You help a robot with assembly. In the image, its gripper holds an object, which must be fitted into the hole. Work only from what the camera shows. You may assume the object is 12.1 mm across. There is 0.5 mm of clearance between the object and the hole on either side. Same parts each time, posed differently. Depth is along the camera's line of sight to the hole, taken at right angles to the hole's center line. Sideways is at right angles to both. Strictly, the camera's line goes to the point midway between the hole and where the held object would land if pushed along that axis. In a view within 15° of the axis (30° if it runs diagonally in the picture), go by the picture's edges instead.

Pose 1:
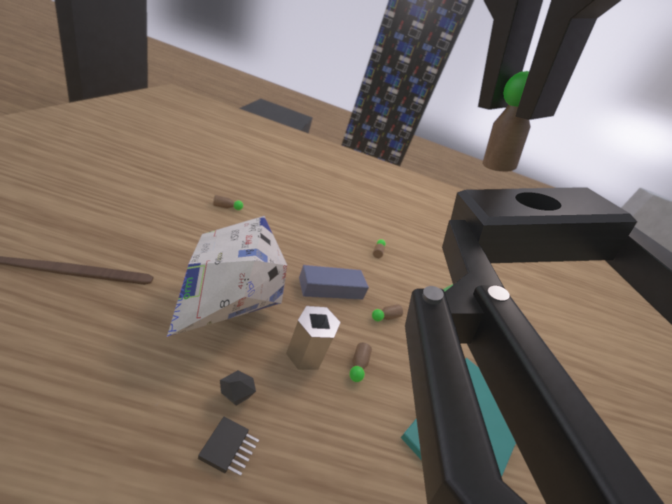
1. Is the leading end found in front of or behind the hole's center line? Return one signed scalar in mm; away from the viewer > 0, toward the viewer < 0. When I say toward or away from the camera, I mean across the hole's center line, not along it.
19.9

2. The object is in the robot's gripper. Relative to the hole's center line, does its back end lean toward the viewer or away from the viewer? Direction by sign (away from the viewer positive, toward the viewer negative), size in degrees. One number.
0
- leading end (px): [499, 166]
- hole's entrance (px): [537, 200]
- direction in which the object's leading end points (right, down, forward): [0.00, 0.81, 0.58]
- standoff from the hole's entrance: 2.1 mm

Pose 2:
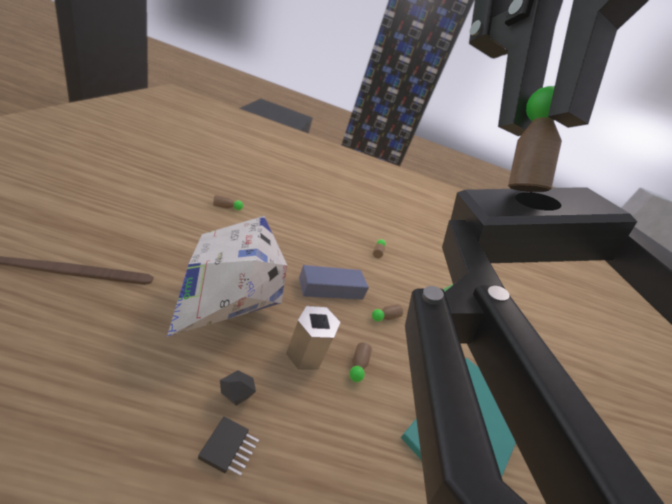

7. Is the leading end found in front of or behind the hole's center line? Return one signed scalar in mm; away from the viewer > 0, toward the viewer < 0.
0.3

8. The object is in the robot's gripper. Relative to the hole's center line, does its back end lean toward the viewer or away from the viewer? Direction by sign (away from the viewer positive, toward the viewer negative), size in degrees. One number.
31
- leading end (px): [528, 188]
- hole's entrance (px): [537, 200]
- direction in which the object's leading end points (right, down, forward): [-0.16, 0.98, 0.08]
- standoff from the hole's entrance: 3.1 mm

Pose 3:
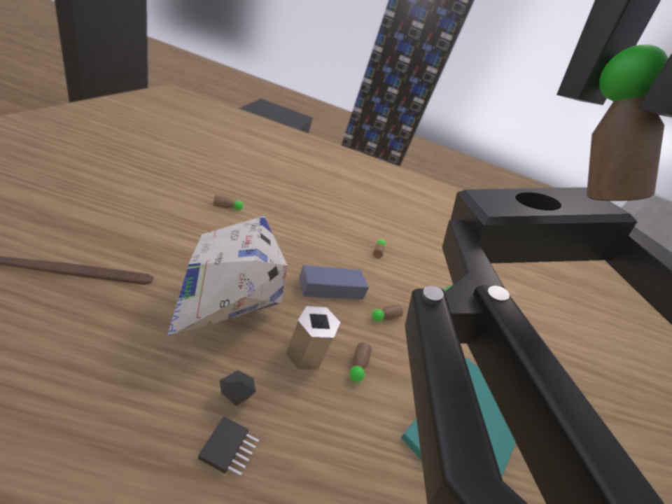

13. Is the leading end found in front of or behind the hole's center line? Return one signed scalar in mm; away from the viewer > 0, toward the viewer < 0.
-16.0

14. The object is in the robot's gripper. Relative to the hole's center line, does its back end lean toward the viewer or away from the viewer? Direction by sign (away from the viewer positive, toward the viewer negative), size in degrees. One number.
9
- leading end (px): [618, 196]
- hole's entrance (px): [537, 200]
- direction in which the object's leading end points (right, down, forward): [0.14, 0.95, 0.29]
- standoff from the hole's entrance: 12.5 mm
